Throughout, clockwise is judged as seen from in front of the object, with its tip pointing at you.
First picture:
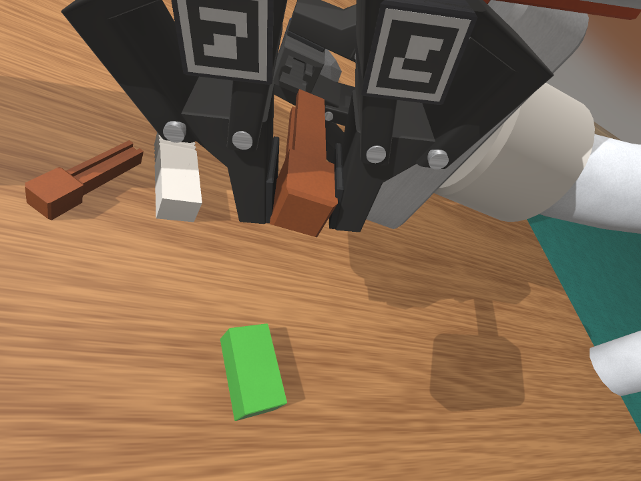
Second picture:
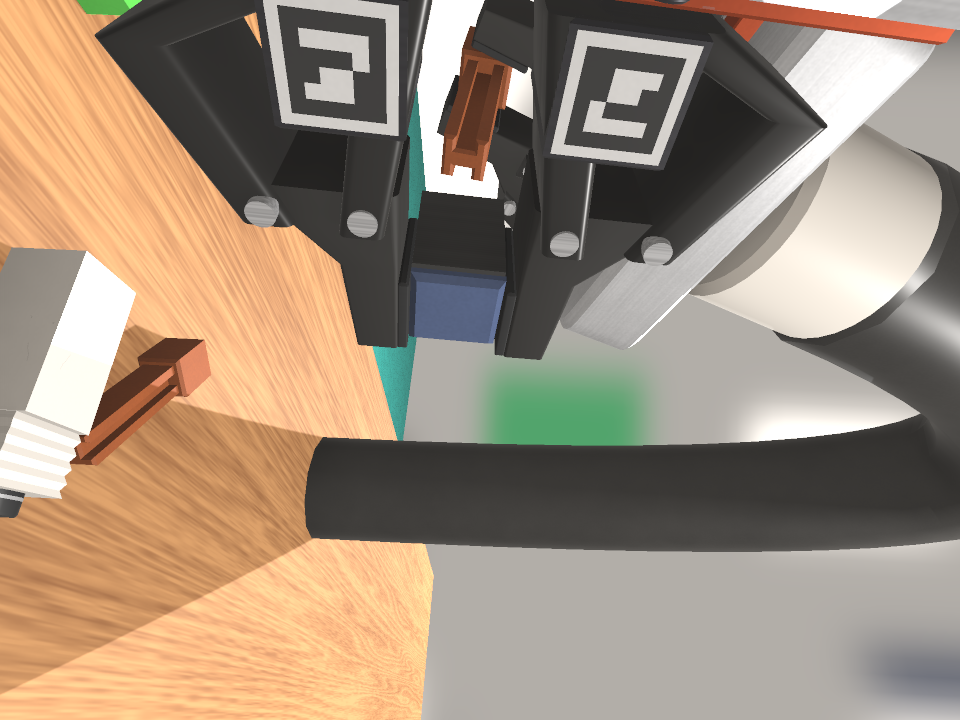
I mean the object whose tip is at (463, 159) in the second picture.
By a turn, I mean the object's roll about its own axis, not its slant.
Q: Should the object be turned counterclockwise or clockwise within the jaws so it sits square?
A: Clockwise
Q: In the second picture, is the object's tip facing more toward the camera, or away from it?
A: Toward
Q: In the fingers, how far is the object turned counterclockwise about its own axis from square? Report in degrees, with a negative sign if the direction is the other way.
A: 16
